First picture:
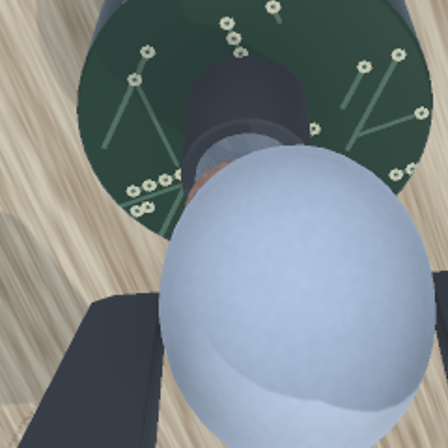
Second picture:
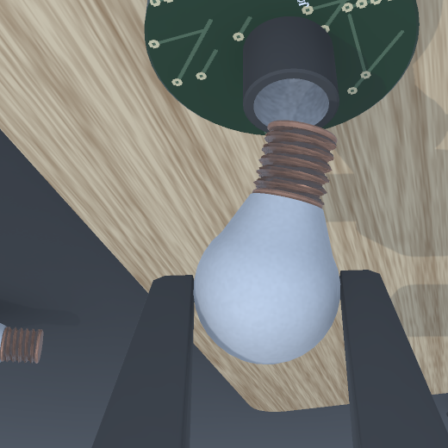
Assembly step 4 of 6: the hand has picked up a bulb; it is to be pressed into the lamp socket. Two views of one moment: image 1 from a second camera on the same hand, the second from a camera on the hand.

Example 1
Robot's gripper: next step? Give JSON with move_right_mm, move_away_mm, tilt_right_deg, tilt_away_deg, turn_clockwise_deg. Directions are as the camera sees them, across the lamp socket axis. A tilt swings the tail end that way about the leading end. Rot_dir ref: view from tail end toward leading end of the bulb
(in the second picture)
{"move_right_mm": -1.6, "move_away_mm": -0.2, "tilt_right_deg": 16, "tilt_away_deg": -27, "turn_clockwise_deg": 0}
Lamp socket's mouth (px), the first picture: (248, 178)
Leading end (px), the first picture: (233, 214)
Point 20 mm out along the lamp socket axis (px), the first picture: (249, 326)
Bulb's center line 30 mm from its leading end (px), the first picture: (309, 310)
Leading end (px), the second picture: (302, 131)
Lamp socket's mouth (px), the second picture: (291, 106)
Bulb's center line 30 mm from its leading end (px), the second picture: (261, 314)
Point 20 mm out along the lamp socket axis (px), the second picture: (297, 204)
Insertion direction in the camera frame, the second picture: [-0.04, -0.82, 0.57]
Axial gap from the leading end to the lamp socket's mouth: 0.55 cm
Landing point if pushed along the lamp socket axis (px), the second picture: (301, 106)
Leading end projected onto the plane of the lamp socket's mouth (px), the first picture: (234, 179)
